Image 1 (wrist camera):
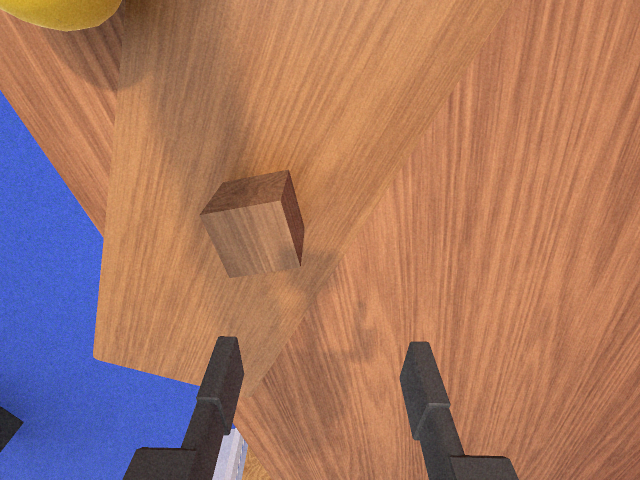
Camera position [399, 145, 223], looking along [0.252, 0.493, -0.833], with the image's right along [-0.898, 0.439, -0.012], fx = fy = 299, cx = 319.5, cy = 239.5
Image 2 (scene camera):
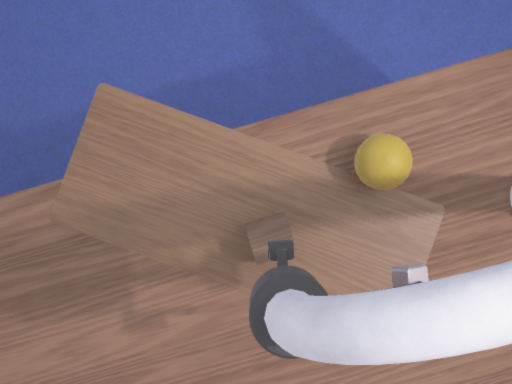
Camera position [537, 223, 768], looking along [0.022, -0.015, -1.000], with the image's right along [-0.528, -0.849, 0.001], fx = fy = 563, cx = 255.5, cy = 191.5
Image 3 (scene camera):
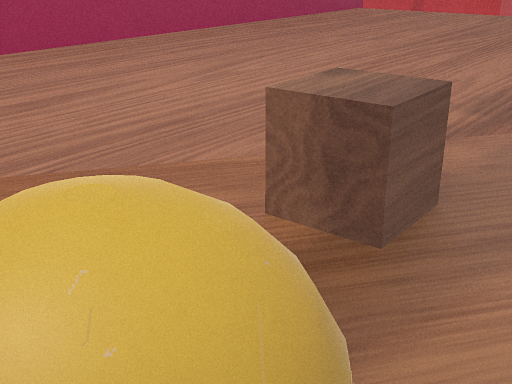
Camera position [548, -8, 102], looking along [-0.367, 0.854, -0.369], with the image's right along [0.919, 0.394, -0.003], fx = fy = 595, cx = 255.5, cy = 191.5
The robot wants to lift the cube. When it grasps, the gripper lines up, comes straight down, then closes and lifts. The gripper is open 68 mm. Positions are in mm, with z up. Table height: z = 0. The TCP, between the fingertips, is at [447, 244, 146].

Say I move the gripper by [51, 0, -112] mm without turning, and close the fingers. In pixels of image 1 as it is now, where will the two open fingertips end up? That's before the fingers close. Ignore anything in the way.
[219, 246] and [307, 248]

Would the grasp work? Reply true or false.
true
